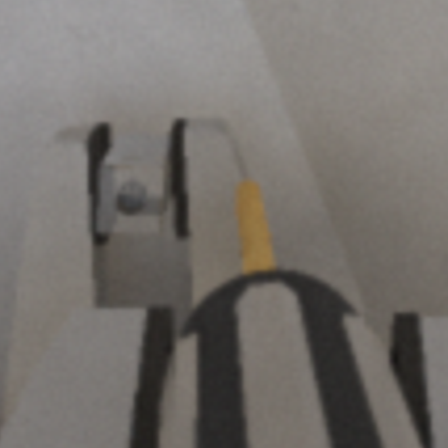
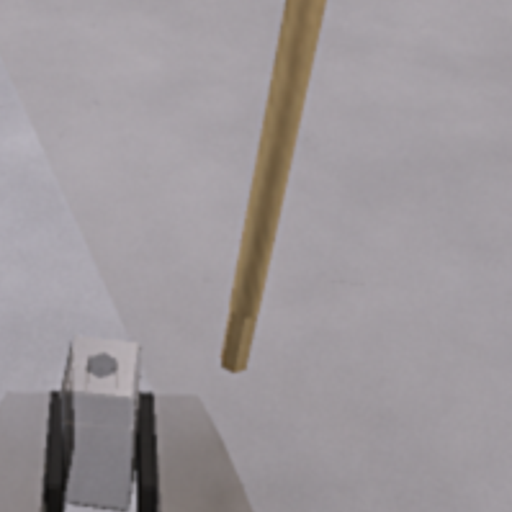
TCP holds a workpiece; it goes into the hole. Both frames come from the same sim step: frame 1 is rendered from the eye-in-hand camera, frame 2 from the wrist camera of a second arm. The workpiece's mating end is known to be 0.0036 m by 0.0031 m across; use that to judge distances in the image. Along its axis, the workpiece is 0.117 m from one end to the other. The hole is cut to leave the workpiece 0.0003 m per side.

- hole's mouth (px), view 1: [129, 201]
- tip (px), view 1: [248, 191]
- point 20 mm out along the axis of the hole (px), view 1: [114, 241]
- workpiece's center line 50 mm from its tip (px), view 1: [265, 312]
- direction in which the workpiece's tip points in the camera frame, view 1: [-0.04, -0.02, 1.00]
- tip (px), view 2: [233, 363]
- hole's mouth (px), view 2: [102, 365]
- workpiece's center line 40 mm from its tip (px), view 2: [288, 87]
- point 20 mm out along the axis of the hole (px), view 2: [102, 243]
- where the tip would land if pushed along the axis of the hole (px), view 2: [232, 364]
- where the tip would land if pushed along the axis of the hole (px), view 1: [248, 190]
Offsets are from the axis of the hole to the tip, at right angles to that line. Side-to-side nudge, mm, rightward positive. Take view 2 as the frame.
-16 mm
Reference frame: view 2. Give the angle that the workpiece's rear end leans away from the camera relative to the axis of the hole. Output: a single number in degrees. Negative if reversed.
0
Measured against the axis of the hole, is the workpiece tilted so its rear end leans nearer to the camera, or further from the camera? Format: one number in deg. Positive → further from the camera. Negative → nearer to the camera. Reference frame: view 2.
0
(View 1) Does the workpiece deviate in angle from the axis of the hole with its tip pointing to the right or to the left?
left
